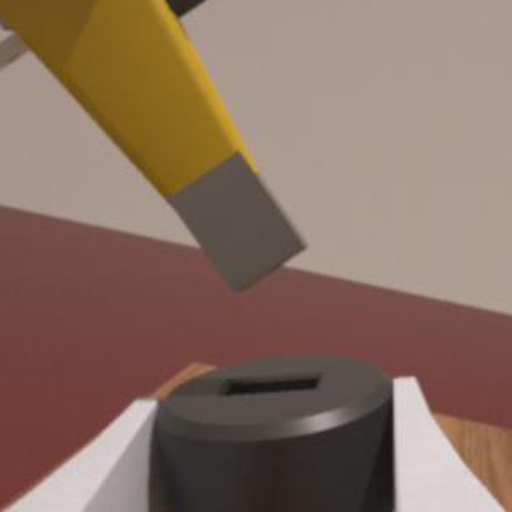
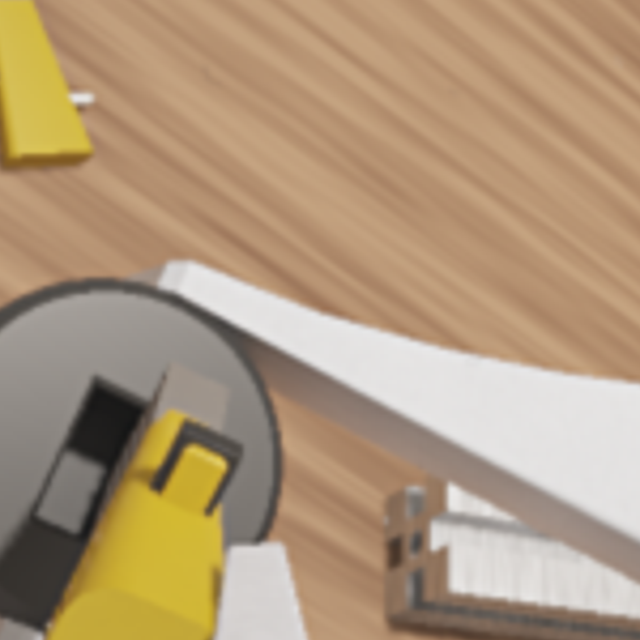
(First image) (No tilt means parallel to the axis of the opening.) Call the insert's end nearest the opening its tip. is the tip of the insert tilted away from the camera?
no
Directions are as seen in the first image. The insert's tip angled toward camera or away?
toward
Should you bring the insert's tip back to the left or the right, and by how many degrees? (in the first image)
The left, 28°
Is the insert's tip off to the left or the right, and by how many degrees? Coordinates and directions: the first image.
The right, 28°
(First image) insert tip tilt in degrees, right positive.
28
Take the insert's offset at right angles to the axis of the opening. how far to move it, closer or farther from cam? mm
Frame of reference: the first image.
farther, 0.7 mm
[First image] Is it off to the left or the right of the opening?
right
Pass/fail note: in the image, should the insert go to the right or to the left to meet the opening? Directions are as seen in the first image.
To the left
